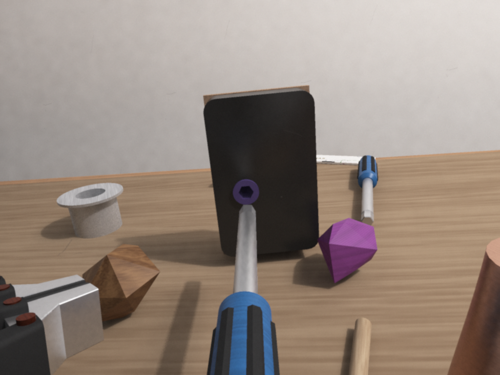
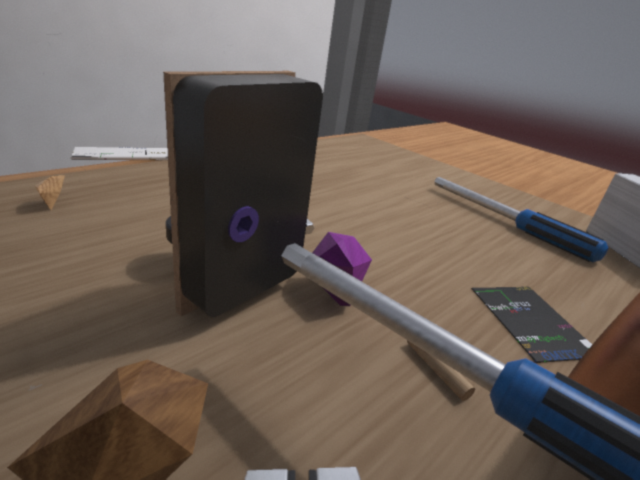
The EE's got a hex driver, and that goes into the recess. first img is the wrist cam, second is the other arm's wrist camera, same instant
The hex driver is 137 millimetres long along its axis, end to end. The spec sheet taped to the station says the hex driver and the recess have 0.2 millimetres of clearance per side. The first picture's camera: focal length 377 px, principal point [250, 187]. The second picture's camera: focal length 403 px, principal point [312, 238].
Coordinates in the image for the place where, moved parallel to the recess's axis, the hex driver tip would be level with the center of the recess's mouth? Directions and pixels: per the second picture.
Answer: [244, 227]
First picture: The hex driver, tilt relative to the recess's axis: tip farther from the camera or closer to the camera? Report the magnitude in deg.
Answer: Farther, 1 degree
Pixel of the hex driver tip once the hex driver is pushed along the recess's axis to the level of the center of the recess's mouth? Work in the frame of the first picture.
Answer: [246, 194]
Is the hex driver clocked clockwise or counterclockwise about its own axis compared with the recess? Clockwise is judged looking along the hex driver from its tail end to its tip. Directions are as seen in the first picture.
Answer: Clockwise
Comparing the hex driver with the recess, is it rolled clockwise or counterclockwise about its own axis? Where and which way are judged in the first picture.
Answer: Clockwise
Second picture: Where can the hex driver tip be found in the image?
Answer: [288, 252]
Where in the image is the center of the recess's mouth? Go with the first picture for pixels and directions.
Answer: [246, 192]
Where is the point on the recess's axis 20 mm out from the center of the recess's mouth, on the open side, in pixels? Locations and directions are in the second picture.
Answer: [281, 246]
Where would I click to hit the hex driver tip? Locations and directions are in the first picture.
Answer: [247, 210]
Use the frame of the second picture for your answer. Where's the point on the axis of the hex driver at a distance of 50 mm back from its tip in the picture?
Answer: [407, 324]
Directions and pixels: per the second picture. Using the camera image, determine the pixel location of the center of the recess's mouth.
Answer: [244, 225]
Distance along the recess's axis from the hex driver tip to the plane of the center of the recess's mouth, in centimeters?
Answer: 2.40 cm
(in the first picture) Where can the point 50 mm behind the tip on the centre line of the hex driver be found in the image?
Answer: [246, 262]
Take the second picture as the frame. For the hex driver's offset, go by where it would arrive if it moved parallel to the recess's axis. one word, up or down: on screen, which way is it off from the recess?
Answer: down
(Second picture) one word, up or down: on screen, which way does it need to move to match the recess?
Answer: up
